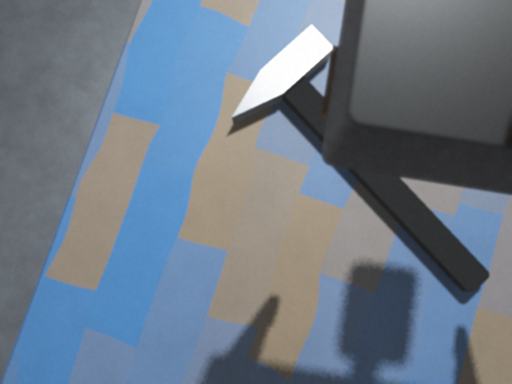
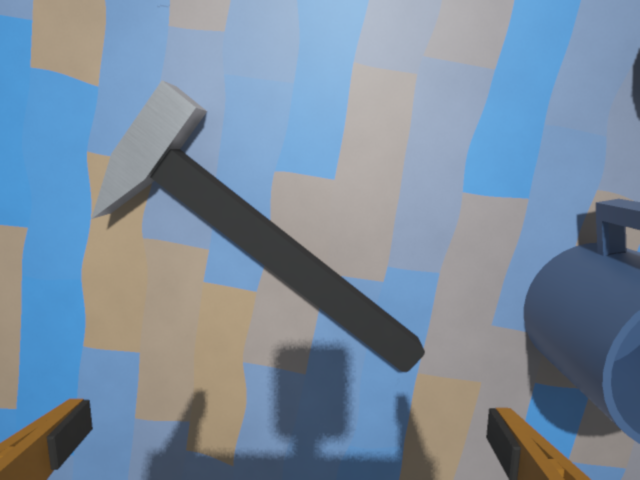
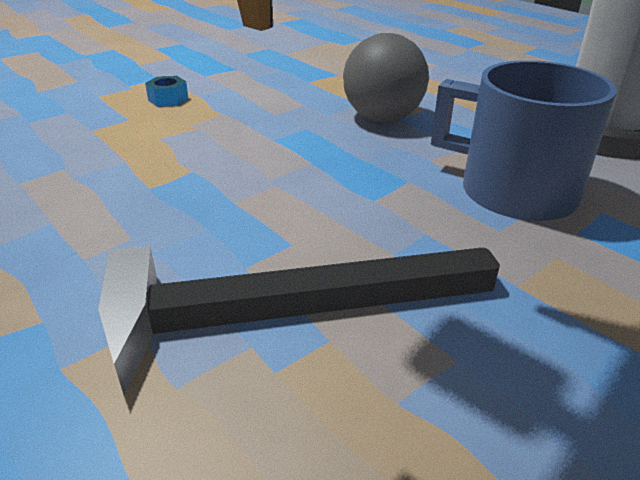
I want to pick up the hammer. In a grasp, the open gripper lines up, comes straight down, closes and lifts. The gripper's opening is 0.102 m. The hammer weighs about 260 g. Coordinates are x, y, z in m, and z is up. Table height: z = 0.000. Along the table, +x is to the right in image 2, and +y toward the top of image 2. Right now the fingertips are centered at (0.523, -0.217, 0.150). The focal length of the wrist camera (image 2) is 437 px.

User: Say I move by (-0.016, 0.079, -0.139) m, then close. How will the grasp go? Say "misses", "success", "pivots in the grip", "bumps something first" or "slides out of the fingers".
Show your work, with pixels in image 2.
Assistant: Open fingertips: (184, 127) and (375, 129)
Their height above the table: 0.011 m
Way in: a finger hits the hammer at (178, 132).
Answer: bumps something first

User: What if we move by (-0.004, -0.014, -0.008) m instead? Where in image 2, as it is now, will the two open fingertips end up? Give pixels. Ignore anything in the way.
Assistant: (99, 442) and (460, 450)

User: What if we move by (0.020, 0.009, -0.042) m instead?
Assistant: (210, 320) and (504, 325)
